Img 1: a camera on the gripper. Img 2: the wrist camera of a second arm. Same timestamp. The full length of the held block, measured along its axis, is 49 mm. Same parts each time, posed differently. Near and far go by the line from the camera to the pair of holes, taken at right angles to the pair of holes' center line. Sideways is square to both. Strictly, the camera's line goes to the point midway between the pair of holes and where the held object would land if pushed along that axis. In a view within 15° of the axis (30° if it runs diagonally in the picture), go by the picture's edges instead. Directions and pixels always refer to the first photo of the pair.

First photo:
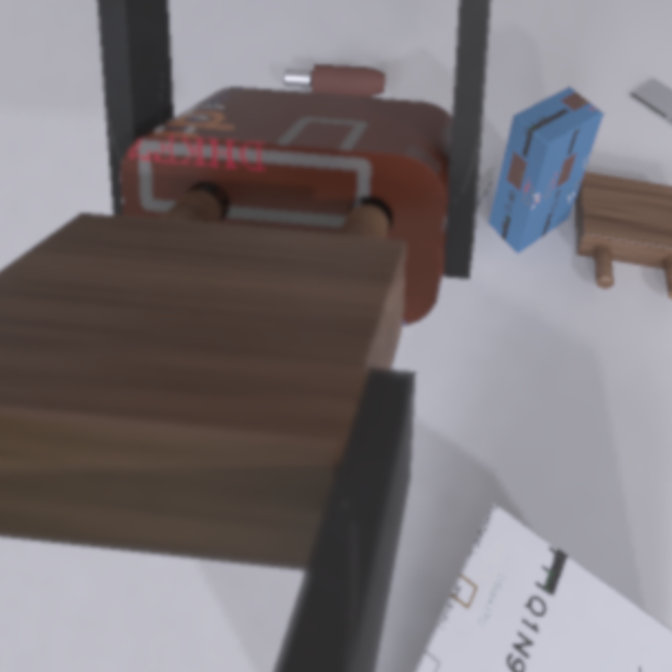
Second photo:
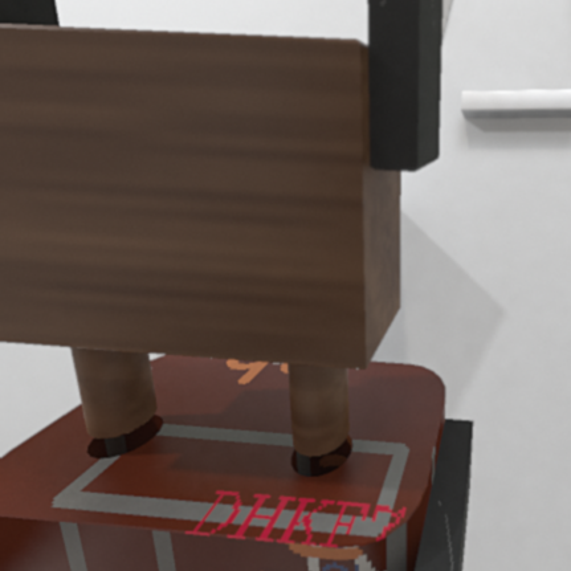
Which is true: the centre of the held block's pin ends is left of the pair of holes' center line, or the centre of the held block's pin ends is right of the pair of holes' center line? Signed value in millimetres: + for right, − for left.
0
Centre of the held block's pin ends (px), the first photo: (284, 216)

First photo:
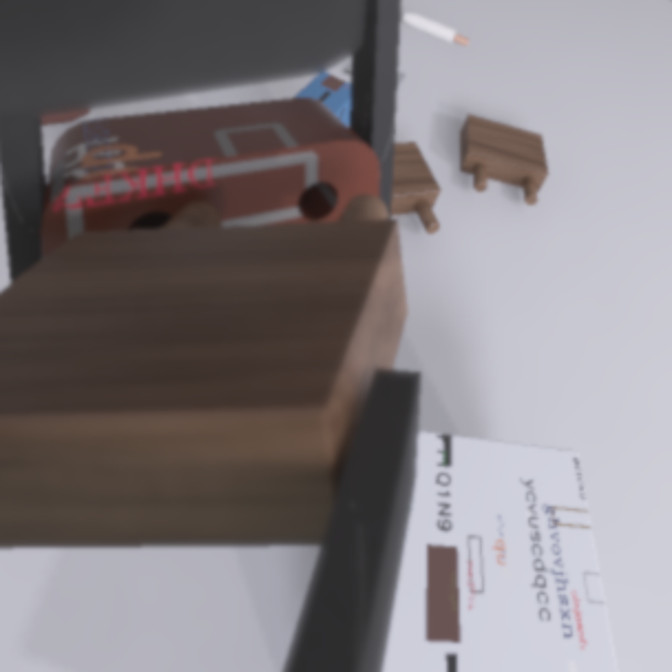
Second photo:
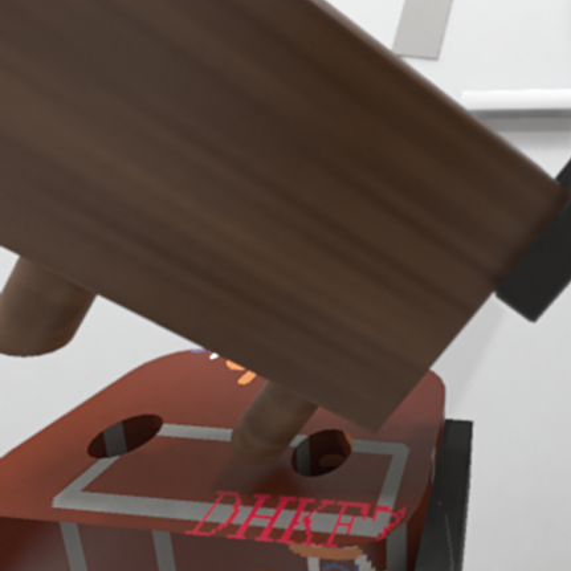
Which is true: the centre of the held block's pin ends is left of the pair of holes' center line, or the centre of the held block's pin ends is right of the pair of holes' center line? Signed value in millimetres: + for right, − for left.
+6
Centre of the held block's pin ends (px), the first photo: (284, 216)

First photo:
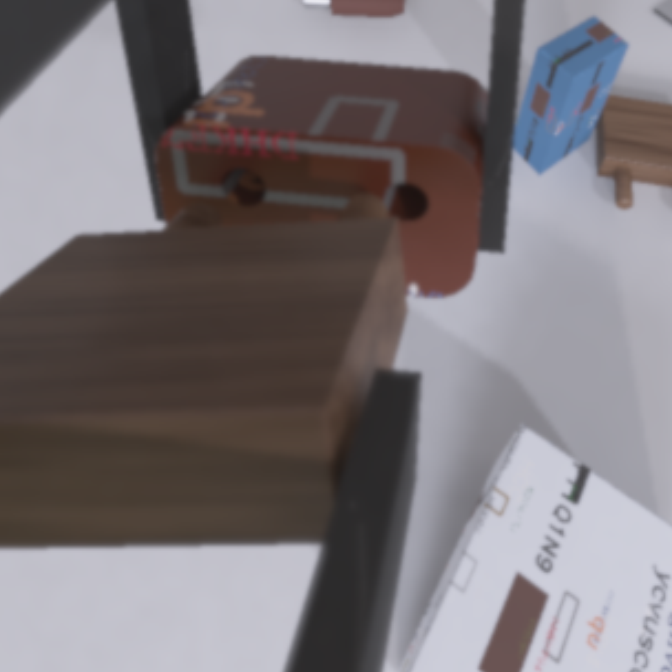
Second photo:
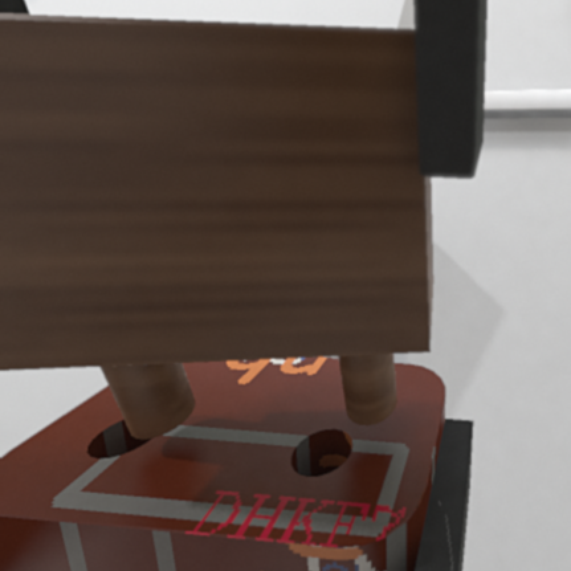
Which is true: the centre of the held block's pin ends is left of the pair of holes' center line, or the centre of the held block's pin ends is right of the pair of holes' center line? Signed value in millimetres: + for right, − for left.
-4
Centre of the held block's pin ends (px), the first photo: (284, 216)

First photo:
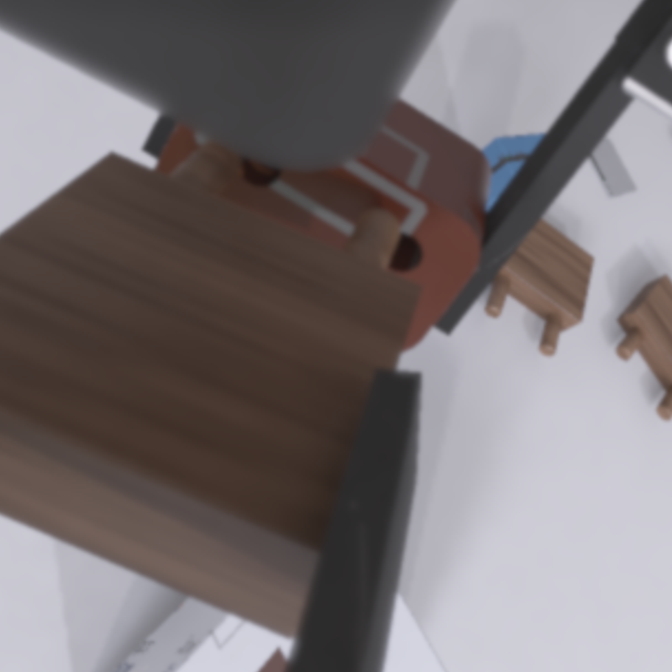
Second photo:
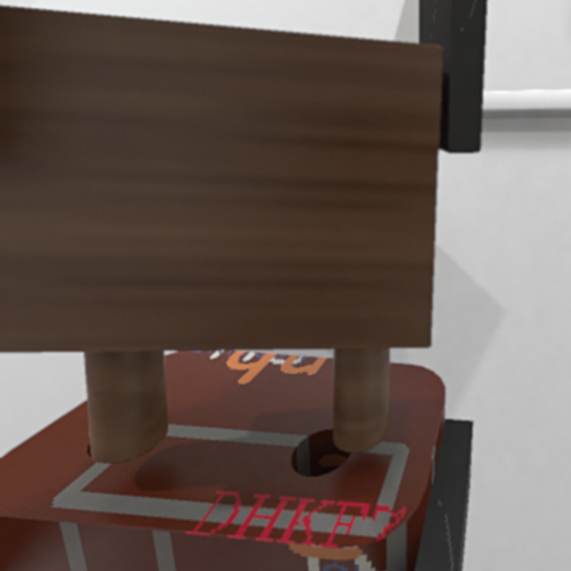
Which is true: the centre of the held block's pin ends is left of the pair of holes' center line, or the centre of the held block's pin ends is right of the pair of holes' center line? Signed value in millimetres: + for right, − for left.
-6
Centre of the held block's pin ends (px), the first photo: (301, 190)
